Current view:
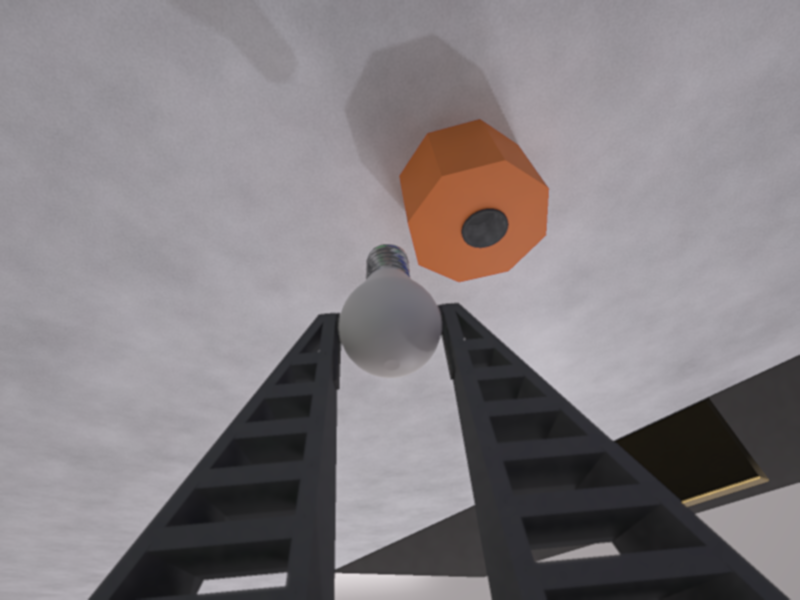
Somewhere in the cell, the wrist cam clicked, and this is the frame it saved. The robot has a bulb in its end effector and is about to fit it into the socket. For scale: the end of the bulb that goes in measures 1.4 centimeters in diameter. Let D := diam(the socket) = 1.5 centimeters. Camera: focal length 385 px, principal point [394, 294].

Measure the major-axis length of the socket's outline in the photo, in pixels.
42 px

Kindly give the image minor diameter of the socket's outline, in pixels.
31 px

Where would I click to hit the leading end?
[387, 260]

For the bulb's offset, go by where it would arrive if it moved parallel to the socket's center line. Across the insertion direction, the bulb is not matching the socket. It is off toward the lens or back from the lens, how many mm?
Toward the lens, 13.5 mm.

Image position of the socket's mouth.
[485, 230]

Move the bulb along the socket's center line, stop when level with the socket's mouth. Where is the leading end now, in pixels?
[384, 228]

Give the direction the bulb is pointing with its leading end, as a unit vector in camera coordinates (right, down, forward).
[-0.04, -0.63, 0.77]

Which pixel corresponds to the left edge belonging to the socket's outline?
[465, 235]

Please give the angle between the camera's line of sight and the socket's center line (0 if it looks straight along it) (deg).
40 degrees

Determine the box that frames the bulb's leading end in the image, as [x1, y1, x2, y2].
[366, 243, 407, 277]

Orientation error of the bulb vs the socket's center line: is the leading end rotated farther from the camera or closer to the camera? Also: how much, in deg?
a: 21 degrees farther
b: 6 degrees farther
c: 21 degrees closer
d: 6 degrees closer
b

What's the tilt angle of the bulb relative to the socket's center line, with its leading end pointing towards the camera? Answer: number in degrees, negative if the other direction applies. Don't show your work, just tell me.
-6

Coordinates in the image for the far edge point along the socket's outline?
[487, 245]

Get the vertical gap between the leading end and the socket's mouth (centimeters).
1.82 cm
